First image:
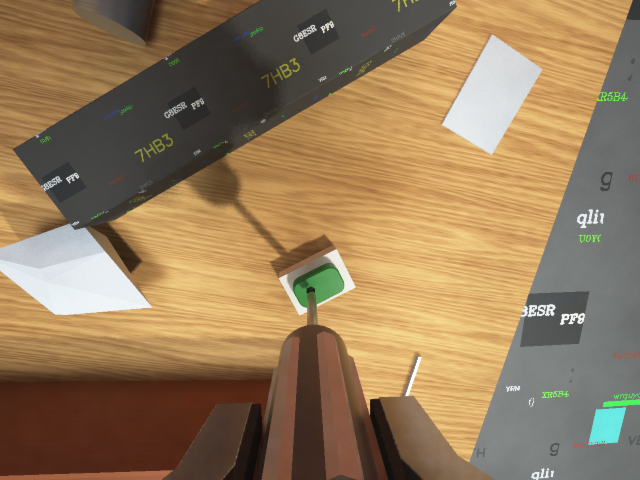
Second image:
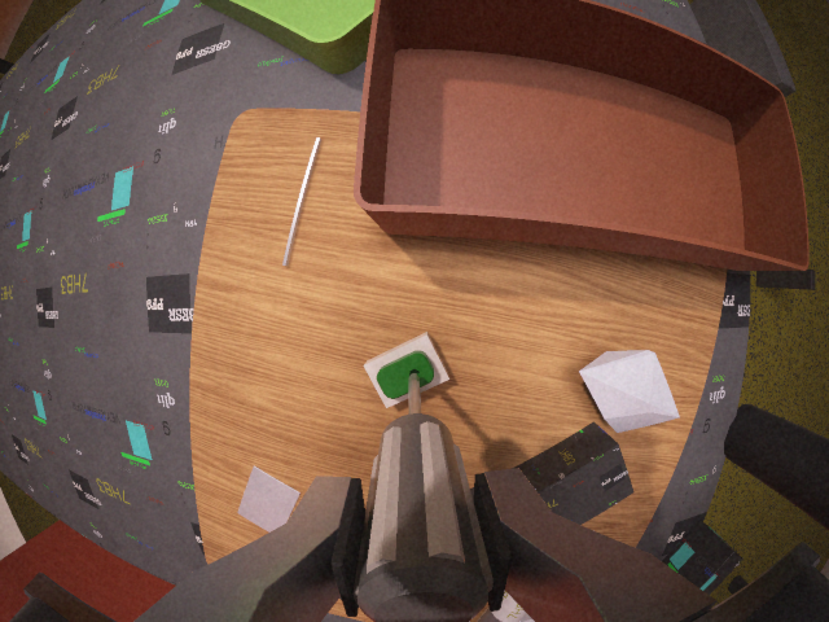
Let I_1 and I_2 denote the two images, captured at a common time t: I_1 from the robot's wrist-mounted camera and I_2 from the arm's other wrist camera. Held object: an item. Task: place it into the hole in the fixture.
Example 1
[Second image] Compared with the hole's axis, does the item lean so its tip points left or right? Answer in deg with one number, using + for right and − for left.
-4
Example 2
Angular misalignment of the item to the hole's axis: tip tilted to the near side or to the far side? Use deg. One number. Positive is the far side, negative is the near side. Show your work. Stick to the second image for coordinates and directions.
If it were straight, the item would be seen about 16° from end-on
It's seen about 19° from end-on
Its tail end leans 19 - 16 = 3° to the far side, so its tip points to the near side
=> -3
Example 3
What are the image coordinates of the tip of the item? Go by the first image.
(311, 295)
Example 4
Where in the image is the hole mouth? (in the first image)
(310, 290)
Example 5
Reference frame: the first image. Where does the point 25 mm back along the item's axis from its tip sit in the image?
(312, 313)
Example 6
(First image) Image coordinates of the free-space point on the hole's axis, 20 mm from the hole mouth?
(313, 306)
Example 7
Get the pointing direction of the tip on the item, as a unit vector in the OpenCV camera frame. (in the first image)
[-0.01, -0.15, 0.99]
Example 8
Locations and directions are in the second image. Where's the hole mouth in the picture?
(414, 373)
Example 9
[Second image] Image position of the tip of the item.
(413, 377)
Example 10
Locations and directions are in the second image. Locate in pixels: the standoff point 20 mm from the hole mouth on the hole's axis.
(412, 386)
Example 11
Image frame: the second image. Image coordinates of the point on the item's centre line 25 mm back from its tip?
(414, 398)
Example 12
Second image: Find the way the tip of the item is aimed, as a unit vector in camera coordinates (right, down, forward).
[-0.01, -0.15, 0.99]
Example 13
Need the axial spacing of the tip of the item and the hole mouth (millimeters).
6.3
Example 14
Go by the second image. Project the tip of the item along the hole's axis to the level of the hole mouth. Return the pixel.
(414, 373)
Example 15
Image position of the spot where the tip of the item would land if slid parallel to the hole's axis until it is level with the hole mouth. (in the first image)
(310, 290)
